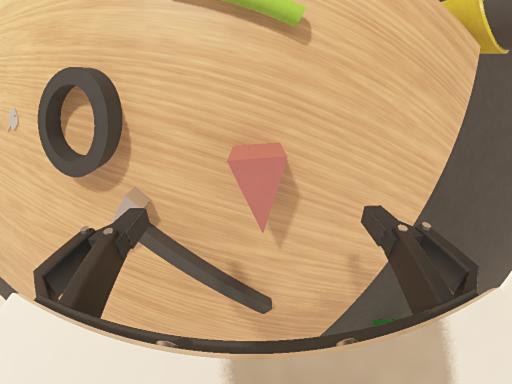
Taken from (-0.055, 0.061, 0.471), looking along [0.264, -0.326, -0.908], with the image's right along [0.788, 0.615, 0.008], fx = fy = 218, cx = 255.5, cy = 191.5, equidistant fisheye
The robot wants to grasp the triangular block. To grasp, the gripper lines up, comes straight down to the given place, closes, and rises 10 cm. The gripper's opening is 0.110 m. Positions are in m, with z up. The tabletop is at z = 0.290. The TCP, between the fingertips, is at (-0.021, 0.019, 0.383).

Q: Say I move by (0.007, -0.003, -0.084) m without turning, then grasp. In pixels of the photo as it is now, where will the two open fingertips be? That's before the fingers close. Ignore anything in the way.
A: (194, 172) and (322, 171)

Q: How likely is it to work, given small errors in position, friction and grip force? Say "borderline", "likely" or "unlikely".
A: likely
